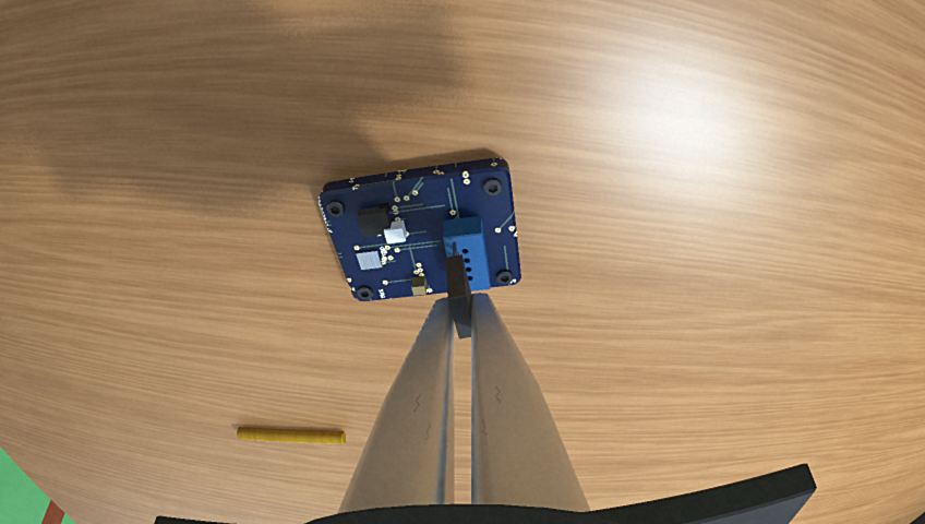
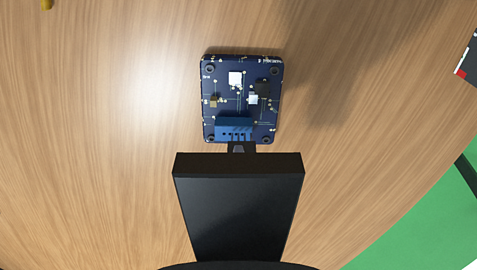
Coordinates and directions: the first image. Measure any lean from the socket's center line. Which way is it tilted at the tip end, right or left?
left

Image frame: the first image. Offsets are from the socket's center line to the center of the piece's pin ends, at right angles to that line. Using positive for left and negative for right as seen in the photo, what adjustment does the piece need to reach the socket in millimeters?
-2.8 mm

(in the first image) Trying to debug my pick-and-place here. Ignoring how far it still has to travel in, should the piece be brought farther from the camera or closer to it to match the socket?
Farther
